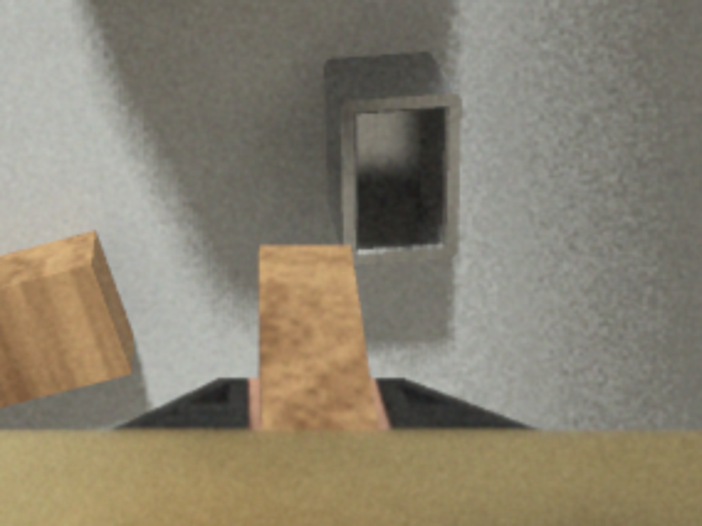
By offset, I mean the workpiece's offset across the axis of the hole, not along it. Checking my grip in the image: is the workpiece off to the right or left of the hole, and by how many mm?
Left, 19.3 mm
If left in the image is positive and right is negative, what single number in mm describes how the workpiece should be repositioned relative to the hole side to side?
-19.3 mm
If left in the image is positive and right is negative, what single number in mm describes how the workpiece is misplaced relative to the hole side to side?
+19.3 mm
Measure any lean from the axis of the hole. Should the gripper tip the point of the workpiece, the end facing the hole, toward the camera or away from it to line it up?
Away from it
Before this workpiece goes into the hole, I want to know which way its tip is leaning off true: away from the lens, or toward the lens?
Toward the lens
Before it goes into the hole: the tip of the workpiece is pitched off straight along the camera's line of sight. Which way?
Toward the lens
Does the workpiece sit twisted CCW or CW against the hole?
It sits twisted 3.0° CW.
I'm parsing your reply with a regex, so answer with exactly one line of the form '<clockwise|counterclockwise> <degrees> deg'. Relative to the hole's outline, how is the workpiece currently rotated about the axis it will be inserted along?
clockwise 3.0 deg
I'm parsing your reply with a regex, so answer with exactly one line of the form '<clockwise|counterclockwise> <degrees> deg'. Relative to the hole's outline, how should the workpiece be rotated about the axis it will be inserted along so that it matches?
counterclockwise 3.0 deg
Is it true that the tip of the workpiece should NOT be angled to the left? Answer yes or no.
no
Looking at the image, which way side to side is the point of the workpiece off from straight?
Right
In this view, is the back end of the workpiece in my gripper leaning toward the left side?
Yes
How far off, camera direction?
7.2 mm too far from the camera.
